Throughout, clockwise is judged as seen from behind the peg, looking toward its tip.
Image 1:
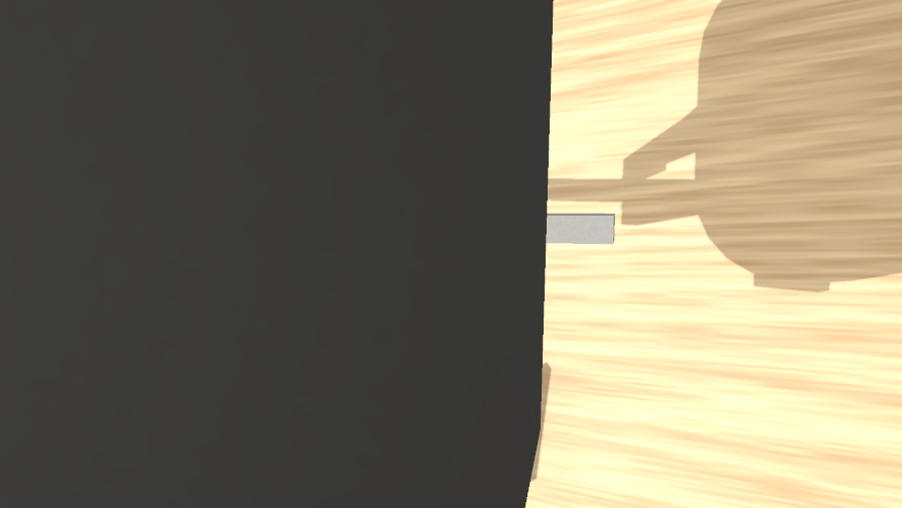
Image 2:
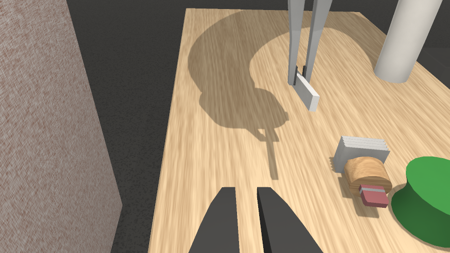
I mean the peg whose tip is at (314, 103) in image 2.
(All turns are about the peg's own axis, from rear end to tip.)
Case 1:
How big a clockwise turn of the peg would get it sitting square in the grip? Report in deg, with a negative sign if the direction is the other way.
5
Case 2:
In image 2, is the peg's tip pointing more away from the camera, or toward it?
toward
